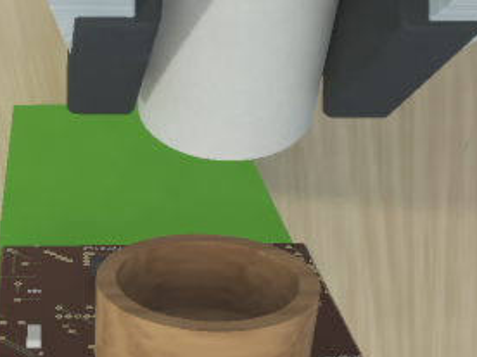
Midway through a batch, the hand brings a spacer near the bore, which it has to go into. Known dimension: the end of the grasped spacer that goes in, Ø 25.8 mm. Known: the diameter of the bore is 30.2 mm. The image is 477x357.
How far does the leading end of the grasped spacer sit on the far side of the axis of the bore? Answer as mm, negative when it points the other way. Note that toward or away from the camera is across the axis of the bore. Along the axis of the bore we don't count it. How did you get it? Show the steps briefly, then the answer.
Leading end at (224, 105), bore at (206, 278)
Gap along the axis ≈ 29.0 mm
Pushed straight in, it lands at (208, 280)
Its miss has a component of 2.2 px closer to the camera
Scale that way ≈ 2.65 px/mm
Offset = 2.2 / 2.65 = 0.8 mm
Answer: -0.8
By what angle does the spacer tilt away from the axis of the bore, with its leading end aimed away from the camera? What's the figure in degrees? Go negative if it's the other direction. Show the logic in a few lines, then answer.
If it were straight, the spacer would be seen about 74° from end-on
It's seen about 55° from end-on
Its tail end leans 74 - 55 = 19° closer to the camera, so its leading end points farther from the camera
Answer: 19
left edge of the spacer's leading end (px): (138, 99)
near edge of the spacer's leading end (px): (218, 160)
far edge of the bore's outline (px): (210, 241)
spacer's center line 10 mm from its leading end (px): (232, 45)
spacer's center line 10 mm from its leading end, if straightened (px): (231, 35)
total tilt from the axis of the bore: 19°
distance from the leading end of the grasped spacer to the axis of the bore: 0.9 mm
